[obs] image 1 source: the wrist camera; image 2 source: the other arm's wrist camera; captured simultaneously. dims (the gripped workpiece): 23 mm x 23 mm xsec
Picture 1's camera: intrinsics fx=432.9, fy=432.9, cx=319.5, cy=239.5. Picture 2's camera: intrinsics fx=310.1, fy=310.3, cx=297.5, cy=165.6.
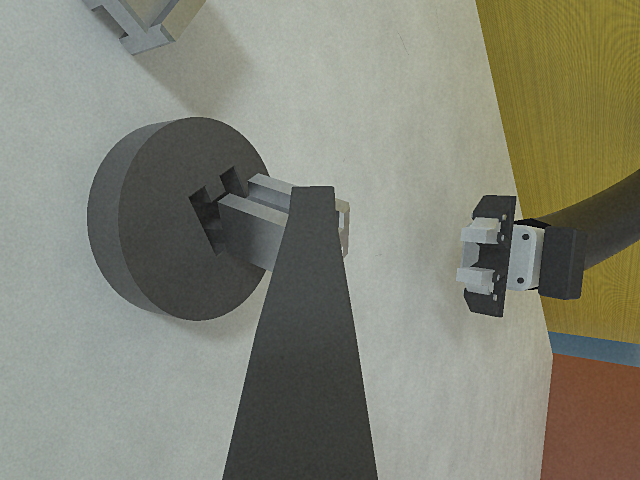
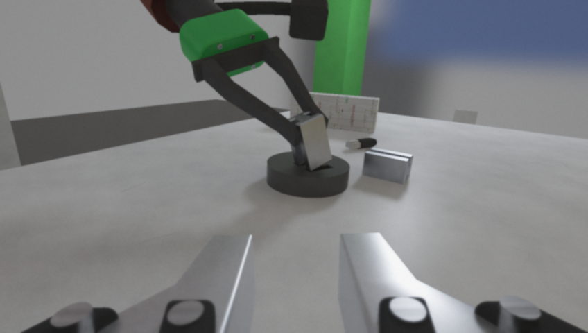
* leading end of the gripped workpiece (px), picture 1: (240, 211)
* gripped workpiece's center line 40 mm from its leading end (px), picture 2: (303, 118)

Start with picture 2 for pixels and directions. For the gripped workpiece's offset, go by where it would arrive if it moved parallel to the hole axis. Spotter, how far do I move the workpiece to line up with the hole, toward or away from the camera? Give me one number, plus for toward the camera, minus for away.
-3.7 mm

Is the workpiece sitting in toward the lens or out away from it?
in
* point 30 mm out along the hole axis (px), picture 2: (315, 131)
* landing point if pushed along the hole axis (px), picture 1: (233, 211)
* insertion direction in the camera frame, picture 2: [-0.05, 0.94, 0.32]
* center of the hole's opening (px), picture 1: (226, 210)

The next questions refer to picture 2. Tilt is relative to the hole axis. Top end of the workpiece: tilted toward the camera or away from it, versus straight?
Toward
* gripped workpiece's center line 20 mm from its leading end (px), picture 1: (283, 227)
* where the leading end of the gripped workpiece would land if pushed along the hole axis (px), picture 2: (313, 166)
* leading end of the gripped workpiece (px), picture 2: (313, 162)
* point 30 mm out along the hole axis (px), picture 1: (288, 211)
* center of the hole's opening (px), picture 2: (313, 165)

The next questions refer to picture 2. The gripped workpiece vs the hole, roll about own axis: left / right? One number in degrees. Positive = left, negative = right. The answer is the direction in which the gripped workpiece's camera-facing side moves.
0
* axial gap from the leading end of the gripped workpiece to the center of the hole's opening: 3.7 mm
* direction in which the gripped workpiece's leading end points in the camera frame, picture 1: [-0.85, -0.32, 0.41]
